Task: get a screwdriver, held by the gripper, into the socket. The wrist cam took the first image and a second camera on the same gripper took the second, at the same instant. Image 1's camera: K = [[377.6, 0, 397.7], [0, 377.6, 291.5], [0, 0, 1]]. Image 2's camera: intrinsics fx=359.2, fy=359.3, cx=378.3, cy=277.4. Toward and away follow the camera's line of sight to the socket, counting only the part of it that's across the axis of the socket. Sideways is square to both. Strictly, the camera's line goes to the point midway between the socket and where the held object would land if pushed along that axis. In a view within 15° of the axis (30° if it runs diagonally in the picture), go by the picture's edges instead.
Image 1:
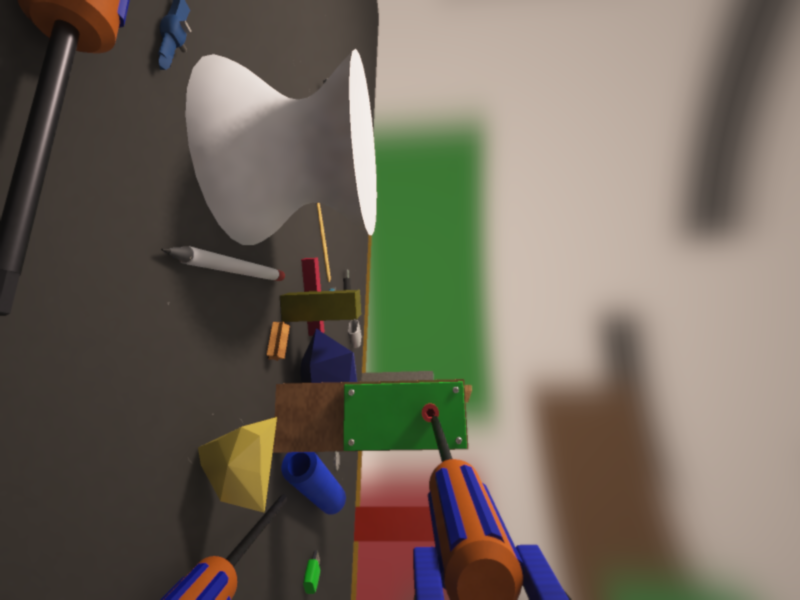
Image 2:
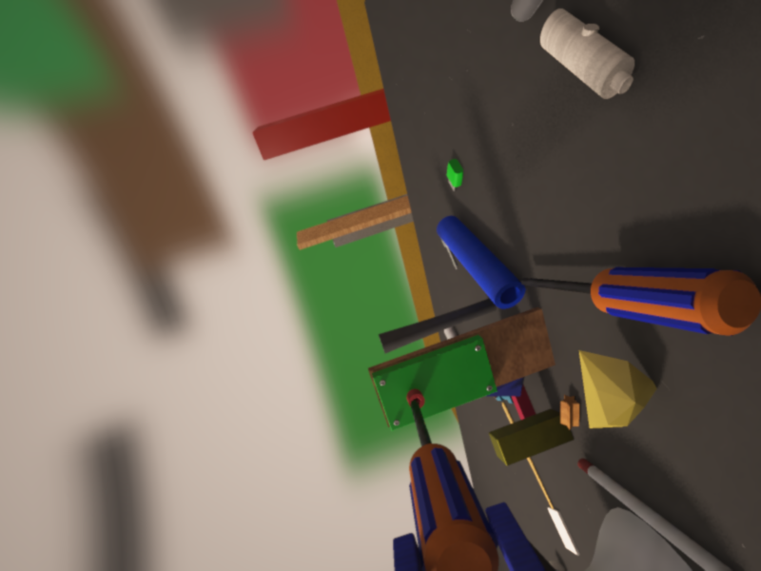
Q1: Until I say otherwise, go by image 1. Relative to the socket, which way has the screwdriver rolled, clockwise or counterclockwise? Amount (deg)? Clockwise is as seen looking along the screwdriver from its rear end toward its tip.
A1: Hard to tell from this view: probably between 8° clockwise and 20° counterclockwise. A closer look or another angle would help.
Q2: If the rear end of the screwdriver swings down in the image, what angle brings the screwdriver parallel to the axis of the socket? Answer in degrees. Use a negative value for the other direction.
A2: -12
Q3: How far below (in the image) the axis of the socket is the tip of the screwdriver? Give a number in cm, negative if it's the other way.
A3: 0.35
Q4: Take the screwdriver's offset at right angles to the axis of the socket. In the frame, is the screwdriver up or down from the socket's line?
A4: It's down from the line in the frame.
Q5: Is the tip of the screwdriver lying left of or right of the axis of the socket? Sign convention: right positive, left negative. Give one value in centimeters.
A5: 0.26
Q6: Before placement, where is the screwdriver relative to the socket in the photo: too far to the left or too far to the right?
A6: It's too far to the right.
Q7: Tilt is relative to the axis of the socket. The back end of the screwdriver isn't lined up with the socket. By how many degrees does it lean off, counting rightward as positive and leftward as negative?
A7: +4°
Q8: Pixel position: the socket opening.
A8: (430, 413)
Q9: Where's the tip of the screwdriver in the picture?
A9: (434, 419)
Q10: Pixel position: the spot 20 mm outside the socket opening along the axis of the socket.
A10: (430, 416)
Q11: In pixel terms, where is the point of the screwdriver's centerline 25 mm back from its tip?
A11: (438, 433)
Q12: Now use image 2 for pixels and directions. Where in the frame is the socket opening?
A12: (416, 401)
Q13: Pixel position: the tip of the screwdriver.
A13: (414, 403)
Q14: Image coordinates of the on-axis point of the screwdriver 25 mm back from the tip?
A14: (418, 417)
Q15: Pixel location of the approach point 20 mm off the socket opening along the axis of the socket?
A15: (423, 416)
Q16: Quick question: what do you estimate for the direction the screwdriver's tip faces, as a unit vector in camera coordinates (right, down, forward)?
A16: [0.00, 0.02, 1.00]
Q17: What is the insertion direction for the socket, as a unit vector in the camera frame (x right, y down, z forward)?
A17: [-0.12, -0.15, 0.98]
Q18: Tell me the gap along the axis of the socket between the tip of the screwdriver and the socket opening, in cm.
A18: 0.72
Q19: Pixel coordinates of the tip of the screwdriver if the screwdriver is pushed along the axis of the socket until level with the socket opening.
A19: (411, 398)
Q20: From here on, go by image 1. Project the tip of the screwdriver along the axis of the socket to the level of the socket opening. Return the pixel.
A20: (434, 418)
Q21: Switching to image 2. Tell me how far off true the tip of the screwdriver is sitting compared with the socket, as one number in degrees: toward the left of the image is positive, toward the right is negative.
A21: -2°
